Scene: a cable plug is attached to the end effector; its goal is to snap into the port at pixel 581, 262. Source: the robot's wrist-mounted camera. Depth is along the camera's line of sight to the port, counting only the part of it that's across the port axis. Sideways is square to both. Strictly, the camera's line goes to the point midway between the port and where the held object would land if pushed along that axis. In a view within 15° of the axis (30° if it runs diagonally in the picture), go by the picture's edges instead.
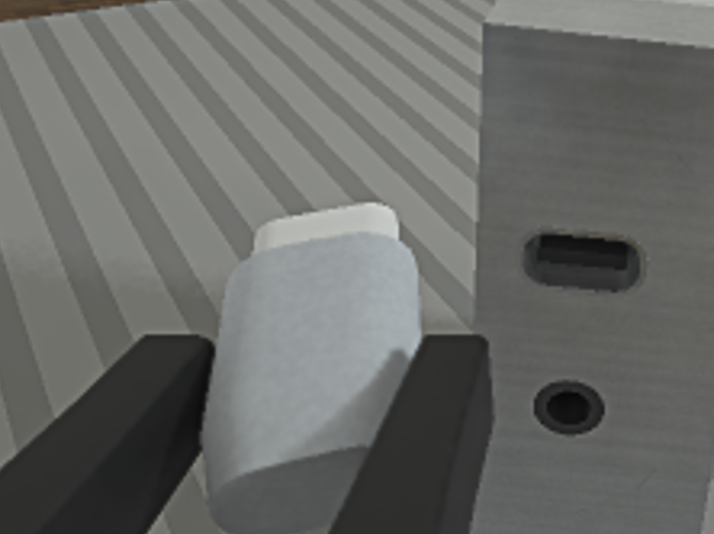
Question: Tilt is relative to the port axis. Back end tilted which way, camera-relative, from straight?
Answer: Away from the camera.
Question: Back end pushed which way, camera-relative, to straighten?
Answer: Toward the camera.
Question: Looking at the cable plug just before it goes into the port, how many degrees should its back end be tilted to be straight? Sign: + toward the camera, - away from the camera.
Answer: +6°
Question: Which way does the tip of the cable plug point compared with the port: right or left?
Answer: Left
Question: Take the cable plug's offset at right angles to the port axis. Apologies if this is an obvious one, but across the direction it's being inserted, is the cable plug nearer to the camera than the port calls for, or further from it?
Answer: nearer
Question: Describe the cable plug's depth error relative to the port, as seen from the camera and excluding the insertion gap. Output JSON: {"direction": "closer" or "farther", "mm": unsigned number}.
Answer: {"direction": "closer", "mm": 1}
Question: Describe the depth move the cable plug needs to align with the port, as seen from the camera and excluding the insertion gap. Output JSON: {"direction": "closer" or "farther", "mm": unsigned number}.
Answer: {"direction": "farther", "mm": 1}
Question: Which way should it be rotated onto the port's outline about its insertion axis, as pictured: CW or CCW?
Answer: CW
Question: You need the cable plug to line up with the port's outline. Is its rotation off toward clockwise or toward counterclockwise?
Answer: It's off toward counterclockwise.
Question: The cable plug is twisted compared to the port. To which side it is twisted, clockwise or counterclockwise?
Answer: Counterclockwise
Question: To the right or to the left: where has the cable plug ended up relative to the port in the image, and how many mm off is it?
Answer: To the left, 29 mm
